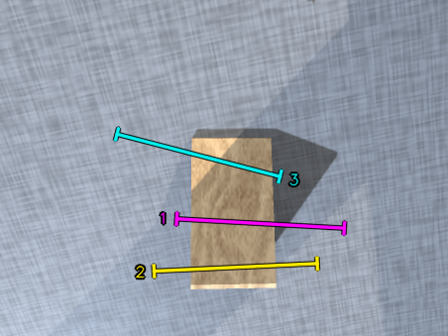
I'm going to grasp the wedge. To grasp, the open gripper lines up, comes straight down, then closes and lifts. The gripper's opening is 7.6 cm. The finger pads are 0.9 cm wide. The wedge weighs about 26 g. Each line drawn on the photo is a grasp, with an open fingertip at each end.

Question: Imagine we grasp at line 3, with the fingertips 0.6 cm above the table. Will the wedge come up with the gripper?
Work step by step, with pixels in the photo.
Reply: Open fingertips: [117, 134] and [280, 176]
Way in: clear.
The fingers overlap it by 0.9 cm from their tips.
They meet a corner or a slope.
That's too steep for friction to hold.
Answer: No
